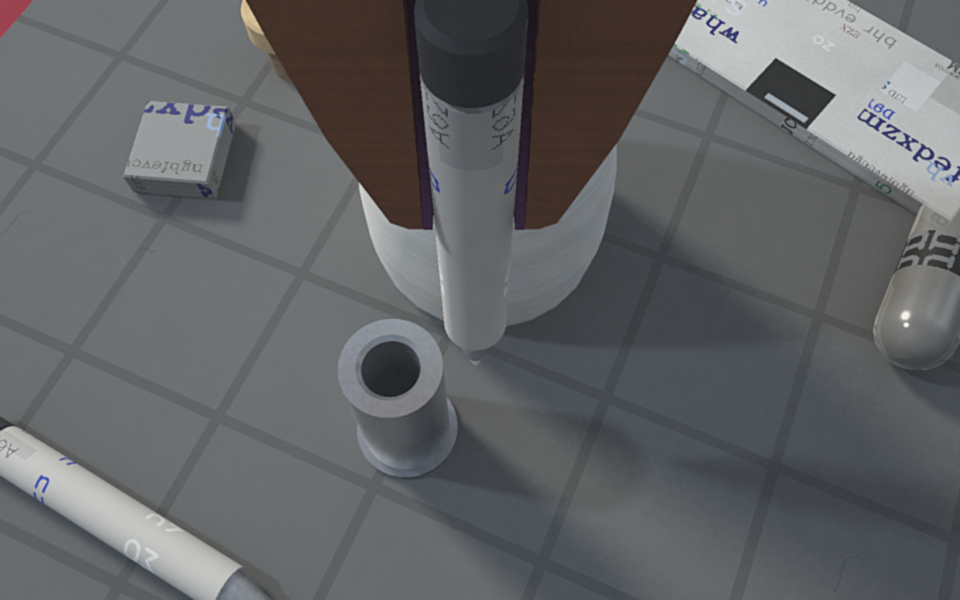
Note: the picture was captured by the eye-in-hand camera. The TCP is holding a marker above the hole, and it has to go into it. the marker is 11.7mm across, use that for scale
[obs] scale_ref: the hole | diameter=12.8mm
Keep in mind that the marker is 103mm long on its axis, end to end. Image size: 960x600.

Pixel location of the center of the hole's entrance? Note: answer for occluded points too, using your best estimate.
(390, 367)

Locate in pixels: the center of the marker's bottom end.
(475, 362)

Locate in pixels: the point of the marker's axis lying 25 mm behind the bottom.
(475, 315)

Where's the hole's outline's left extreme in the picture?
(360, 371)

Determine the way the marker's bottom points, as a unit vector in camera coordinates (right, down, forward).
[0.00, 0.42, 0.91]

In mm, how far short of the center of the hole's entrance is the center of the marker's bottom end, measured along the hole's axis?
0 mm

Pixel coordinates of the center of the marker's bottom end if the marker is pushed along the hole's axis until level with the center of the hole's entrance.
(475, 362)

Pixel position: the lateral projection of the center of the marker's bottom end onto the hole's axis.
(390, 366)

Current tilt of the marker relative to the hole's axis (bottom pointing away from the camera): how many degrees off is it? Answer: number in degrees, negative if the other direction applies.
0

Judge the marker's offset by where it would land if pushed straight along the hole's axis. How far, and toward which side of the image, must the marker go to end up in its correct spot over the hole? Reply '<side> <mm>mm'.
left 18mm

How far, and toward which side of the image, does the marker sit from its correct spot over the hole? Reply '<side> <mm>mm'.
right 18mm

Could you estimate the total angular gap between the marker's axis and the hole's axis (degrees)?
0
